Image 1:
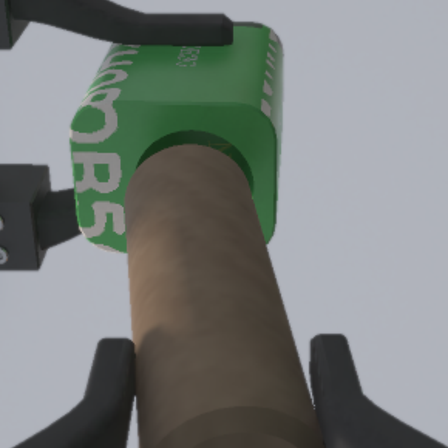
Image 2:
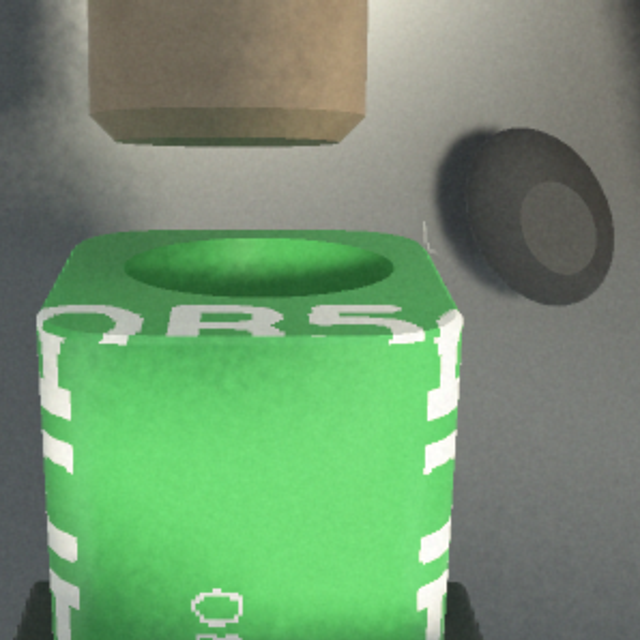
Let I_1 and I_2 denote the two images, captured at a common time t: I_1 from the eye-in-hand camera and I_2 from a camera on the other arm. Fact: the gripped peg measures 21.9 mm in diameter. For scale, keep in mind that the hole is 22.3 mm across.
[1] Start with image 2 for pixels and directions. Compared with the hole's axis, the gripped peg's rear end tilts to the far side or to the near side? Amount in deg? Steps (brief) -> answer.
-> If it were straight, the gripped peg would be seen about 82° from end-on
It's seen about 93° from end-on
Its rear end leans 93 - 82 = 11° to the far side, so its tip points to the near side
=> 11 deg to the far side
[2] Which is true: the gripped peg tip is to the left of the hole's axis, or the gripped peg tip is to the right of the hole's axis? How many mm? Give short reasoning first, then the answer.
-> Tip at (227, 142), hole at (258, 265)
Gap along the axis ≈ 9.9 mm
Pushed straight in, it lands at (227, 265)
Its miss has a component of 30.8 px left
Scale that way ≈ 12.16 px/mm
Offset = 30.8 / 12.16 = 2.5 mm
=> 2.5 mm left
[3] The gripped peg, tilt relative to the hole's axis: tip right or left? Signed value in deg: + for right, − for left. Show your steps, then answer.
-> Tip at (227, 142)
10 mm back along its center line: (227, 10)
If it were straight, that would be at (227, 9)
The difference has a component of 0.7 px right
At about 12.89 px/mm, that's 0.7 / 12.89 = 0.1 mm
Its rear end leans asin(0.1 / 10) = 1° that way, so its tip points left
=> -1
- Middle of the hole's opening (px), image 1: (193, 186)
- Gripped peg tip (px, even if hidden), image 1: (187, 198)
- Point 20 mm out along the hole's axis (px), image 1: (182, 238)
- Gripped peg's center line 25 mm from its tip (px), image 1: (199, 270)
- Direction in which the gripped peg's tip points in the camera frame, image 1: [-0.12, -0.52, 0.85]
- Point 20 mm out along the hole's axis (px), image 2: (259, 8)
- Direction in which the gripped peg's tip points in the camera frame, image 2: [0.00, 0.98, 0.21]
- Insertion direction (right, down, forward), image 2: [0.00, 0.93, 0.38]
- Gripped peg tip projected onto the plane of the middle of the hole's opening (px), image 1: (192, 174)
